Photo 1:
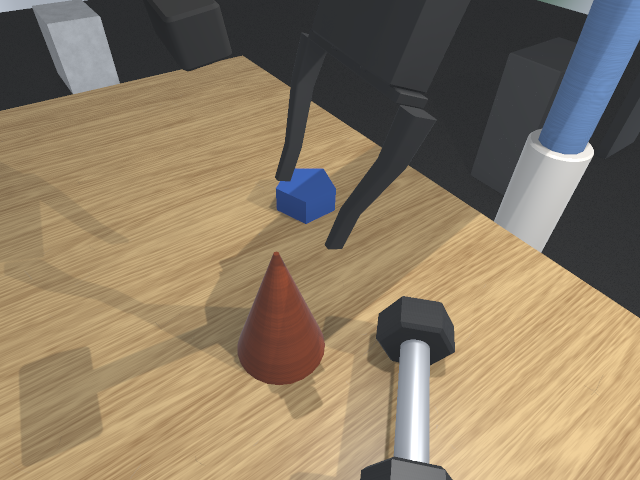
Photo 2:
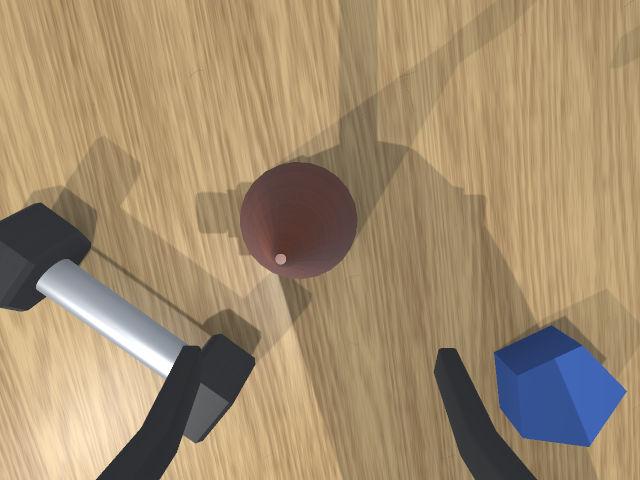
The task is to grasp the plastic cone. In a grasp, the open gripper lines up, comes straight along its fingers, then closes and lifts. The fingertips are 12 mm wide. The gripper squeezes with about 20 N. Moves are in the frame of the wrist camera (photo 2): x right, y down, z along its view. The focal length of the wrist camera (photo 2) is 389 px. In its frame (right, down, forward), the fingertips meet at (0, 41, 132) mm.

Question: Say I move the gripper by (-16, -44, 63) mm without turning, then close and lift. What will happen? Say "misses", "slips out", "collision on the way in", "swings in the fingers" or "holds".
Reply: holds

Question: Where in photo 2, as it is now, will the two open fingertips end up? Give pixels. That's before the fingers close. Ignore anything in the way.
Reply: (209, 232) and (367, 233)

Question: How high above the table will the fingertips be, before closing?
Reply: 66 mm
